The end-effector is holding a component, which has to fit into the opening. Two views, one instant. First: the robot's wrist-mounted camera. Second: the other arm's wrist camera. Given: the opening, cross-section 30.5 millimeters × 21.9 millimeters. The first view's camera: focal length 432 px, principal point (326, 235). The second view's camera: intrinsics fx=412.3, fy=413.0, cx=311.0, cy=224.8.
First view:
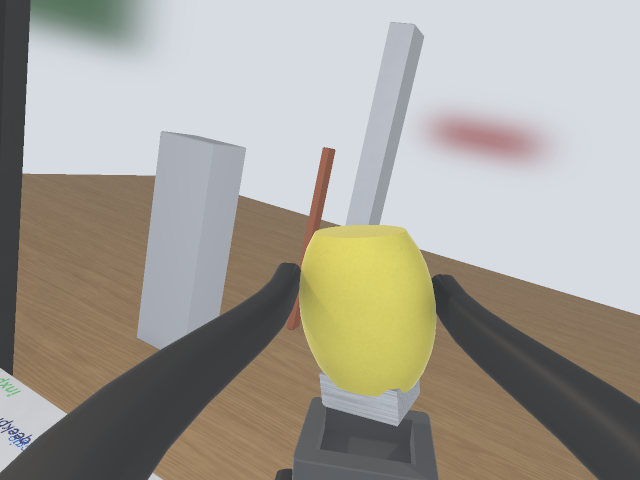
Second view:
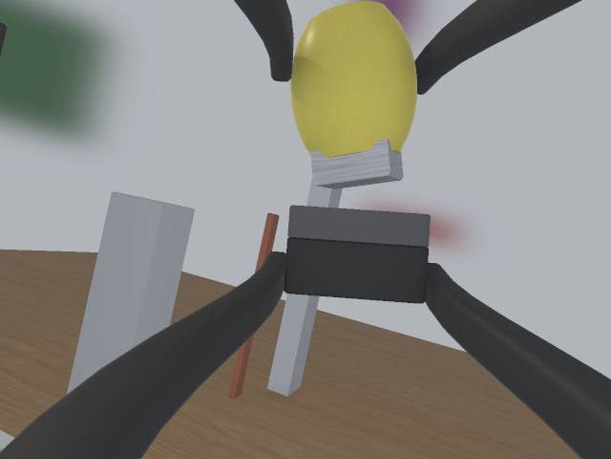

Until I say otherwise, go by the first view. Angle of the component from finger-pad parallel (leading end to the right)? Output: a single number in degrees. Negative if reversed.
9
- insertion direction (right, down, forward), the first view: [-0.06, 0.98, 0.20]
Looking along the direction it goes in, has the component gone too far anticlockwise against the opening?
No
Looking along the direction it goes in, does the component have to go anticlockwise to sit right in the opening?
Yes
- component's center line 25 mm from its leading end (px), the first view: (366, 330)
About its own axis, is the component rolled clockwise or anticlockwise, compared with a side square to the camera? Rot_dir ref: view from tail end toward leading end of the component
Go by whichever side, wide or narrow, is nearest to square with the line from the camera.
clockwise
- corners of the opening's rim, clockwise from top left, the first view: (326, 407), (412, 420), (416, 464), (315, 448)
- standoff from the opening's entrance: 10 mm
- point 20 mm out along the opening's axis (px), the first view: (372, 378)
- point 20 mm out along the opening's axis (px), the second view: (360, 154)
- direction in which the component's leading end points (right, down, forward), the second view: [0.08, 1.00, -0.03]
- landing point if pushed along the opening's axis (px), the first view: (368, 429)
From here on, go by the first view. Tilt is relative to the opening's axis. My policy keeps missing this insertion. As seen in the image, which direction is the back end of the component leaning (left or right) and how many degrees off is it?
Left, 9 degrees
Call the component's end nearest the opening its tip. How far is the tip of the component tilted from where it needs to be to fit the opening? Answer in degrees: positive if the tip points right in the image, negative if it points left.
+9°
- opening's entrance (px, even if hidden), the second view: (356, 212)
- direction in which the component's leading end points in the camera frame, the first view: [0.09, 0.98, 0.18]
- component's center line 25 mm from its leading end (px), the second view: (353, 111)
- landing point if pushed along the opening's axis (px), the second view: (357, 213)
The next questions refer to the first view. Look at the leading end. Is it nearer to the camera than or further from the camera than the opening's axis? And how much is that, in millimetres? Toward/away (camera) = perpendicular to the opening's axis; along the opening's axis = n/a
2 mm further
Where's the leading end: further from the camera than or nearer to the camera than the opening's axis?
further
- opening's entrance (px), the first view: (367, 433)
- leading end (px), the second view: (359, 183)
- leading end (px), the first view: (371, 401)
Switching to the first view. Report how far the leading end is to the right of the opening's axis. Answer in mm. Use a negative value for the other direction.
0
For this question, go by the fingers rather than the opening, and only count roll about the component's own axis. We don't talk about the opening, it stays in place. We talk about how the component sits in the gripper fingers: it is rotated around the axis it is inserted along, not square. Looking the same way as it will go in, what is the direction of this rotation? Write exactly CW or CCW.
CW
